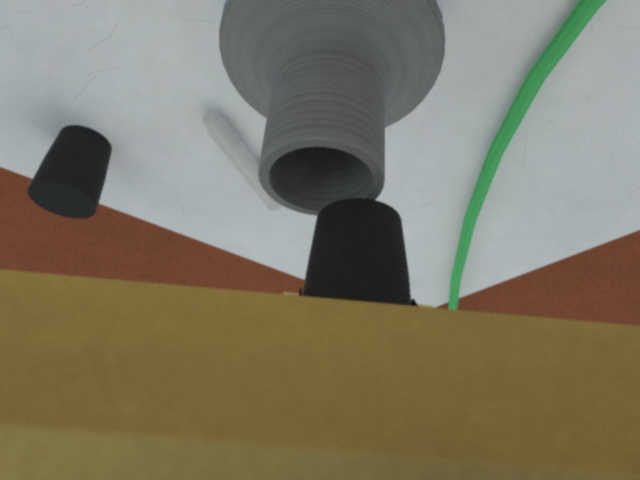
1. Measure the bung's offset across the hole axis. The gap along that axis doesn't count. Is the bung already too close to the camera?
No

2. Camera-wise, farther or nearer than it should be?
Farther

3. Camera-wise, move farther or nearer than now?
Nearer

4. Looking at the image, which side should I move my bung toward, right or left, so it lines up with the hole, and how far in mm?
Left, 11.2 mm
